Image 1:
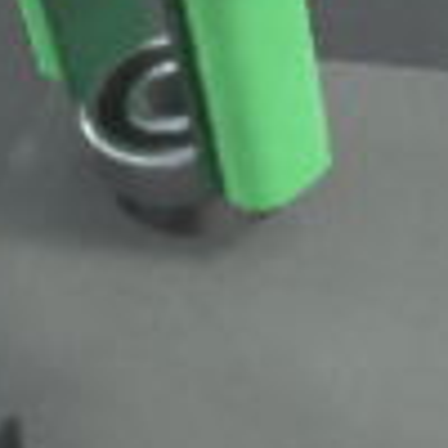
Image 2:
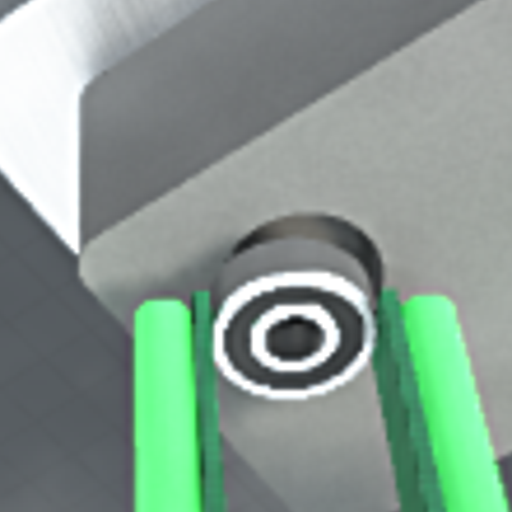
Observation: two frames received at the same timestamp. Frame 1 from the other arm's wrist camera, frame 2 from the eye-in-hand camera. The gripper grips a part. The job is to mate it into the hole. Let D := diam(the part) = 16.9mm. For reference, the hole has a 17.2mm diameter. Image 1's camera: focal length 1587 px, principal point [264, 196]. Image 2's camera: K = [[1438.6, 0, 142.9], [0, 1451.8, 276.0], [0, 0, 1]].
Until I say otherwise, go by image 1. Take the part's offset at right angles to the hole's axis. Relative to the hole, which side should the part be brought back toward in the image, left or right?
Right

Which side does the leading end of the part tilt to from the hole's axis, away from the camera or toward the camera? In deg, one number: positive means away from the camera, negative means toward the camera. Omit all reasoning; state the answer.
2

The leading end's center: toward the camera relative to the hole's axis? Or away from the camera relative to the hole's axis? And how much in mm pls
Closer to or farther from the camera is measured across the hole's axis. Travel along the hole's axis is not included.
1.1 mm away

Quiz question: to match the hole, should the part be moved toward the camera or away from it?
Toward it
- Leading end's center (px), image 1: [187, 140]
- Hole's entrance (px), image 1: [205, 170]
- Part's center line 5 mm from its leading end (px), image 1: [177, 98]
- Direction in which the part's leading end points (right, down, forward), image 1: [0.14, 0.70, 0.70]
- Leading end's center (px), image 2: [289, 302]
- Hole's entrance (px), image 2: [301, 282]
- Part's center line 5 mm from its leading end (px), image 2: [293, 335]
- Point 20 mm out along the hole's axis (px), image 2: [329, 410]
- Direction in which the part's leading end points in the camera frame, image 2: [-0.02, -0.65, 0.76]
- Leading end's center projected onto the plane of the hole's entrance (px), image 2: [285, 285]
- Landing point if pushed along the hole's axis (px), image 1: [190, 164]

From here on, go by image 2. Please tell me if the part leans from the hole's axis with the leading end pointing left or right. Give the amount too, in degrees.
2° right
